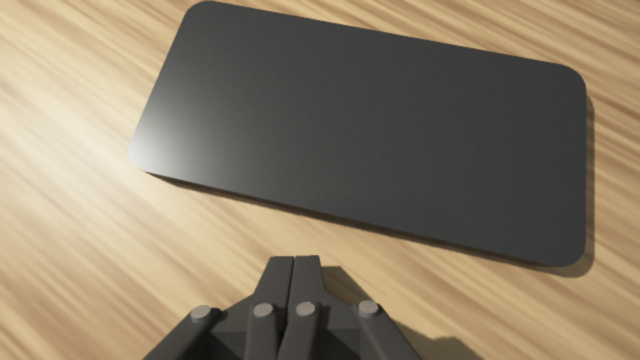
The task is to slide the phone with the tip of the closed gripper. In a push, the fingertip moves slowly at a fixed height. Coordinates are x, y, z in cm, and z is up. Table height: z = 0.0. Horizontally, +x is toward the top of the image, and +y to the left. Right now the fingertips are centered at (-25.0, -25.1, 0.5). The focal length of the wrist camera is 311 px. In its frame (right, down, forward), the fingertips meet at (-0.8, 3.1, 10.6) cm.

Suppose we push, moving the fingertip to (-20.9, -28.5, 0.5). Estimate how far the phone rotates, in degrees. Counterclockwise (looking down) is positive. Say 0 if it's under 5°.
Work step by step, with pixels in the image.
The push goes from (295, 270) to (388, 156).
In the image, it goes mostly up.
The center of mass is at (359, 121).
The push's line passes right of the center of mass.
Pushing up, right of the center of mass, turns it counterclockwise.
Answer: 19

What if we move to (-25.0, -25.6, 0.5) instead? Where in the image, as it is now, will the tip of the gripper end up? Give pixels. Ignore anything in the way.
(310, 270)

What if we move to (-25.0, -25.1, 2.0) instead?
(290, 270)

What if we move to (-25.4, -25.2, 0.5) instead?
(296, 282)
